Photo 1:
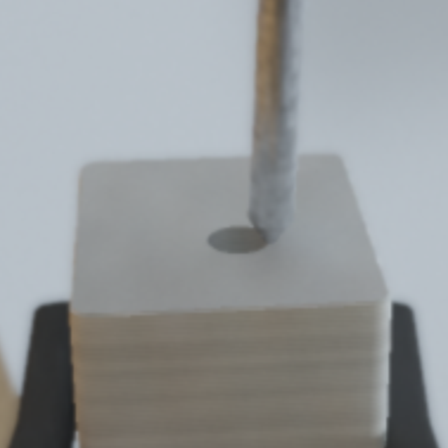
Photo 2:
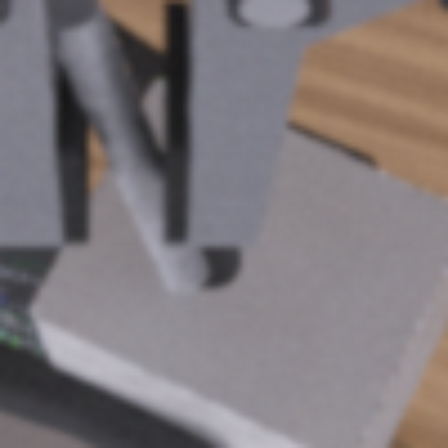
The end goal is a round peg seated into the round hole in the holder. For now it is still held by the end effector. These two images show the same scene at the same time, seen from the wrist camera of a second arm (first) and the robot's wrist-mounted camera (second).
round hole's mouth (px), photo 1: (238, 239)
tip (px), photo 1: (269, 241)
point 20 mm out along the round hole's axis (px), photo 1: (236, 44)
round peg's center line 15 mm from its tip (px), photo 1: (276, 101)
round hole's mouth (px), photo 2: (210, 260)
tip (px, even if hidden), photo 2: (188, 281)
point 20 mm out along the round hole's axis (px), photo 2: (202, 187)
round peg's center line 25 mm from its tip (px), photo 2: (149, 190)
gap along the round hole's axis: 0.2 mm
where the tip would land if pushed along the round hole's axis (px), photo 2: (188, 281)
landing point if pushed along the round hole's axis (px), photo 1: (269, 242)
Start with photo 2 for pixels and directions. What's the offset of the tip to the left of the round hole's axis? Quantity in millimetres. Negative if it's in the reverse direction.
+2.4
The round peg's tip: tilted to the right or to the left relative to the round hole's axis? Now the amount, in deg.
5° right
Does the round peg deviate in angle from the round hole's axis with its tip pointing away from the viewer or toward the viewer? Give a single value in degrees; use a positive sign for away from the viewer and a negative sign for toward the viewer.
-1
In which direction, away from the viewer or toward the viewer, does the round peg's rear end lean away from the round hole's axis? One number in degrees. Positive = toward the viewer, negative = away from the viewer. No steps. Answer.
-1
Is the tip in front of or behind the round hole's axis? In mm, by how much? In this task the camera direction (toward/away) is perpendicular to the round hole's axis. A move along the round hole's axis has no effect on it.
1.9 mm in front
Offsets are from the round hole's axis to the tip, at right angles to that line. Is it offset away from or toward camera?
Toward
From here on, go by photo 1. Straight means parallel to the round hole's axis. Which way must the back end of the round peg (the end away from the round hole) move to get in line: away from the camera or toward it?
Away from the camera
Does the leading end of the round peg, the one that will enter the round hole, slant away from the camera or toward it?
away
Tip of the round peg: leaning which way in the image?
Left
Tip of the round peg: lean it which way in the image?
Right
